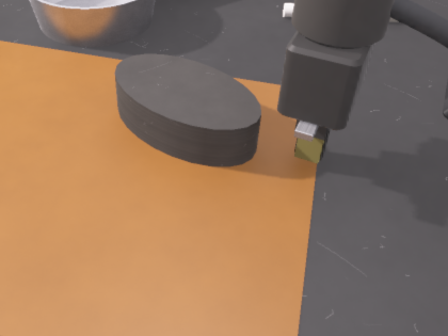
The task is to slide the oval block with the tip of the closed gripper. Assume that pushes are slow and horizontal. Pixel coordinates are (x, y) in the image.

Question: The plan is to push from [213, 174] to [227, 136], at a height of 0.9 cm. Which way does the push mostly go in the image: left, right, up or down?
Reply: up

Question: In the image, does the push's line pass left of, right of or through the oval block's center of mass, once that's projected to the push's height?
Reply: Right of it

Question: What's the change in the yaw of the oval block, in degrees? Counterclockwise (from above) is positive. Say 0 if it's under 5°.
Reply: 23
